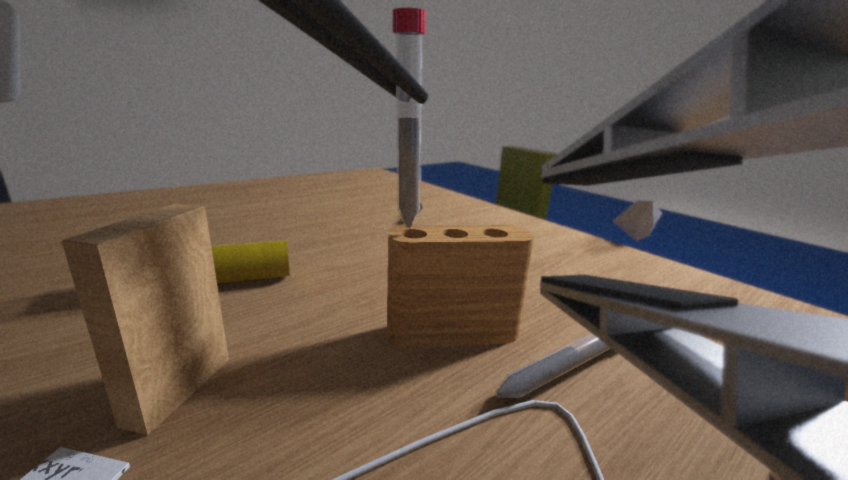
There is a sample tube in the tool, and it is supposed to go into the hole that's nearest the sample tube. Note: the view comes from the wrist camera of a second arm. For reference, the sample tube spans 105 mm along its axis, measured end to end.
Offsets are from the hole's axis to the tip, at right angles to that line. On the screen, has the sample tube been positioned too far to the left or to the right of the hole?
It has been positioned too far to the left.
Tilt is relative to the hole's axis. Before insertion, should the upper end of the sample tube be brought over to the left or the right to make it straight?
right
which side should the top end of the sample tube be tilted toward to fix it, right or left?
right
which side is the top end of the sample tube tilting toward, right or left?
left
